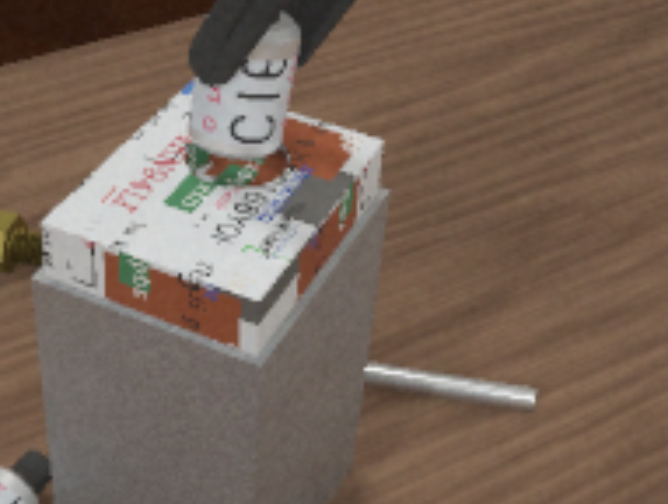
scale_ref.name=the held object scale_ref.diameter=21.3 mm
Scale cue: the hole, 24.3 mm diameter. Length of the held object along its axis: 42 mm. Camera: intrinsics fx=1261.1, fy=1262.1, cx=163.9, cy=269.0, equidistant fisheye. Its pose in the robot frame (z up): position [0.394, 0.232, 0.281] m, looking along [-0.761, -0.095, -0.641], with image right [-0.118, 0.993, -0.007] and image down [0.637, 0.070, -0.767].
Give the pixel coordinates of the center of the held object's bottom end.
[232, 142]

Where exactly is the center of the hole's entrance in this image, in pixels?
[237, 156]

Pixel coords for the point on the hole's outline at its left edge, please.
[184, 154]

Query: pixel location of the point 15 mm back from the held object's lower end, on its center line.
[243, 81]

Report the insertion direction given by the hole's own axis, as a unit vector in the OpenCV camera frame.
[0.01, 0.77, 0.64]

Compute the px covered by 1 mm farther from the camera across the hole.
2.5

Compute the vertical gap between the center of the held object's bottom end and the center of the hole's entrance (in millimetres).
5 mm

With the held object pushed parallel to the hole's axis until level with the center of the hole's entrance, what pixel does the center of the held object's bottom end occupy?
[231, 160]

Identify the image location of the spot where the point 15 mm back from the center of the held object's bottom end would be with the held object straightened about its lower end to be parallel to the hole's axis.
[234, 86]

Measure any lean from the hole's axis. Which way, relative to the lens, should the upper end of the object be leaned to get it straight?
Toward the lens

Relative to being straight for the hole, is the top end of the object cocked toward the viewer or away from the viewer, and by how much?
Away from the viewer, 10°

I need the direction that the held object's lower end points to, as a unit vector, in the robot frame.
[0.17, -0.12, -0.98]

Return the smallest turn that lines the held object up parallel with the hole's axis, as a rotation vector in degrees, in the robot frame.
[7, 10, 0]

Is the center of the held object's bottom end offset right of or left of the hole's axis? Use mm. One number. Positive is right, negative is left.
-1

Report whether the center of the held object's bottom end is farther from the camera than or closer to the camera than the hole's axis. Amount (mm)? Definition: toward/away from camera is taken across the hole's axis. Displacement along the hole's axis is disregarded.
closer, 2 mm

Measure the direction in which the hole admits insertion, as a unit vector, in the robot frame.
[0.00, 0.00, -1.00]

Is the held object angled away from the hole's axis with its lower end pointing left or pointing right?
left

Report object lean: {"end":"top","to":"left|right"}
{"end":"top","to":"right"}
